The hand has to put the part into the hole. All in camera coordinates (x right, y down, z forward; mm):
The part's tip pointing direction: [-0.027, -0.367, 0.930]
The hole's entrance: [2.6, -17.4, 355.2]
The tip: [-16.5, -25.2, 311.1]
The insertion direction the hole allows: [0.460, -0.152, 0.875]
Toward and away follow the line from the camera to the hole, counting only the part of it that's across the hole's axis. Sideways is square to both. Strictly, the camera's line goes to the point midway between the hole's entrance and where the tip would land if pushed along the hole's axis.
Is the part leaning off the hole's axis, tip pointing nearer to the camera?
no
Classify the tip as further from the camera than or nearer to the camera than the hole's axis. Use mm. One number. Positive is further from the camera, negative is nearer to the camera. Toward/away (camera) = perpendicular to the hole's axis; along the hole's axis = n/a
-5.7
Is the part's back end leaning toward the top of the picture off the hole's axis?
no
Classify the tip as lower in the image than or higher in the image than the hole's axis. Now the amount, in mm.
higher, 14.3 mm
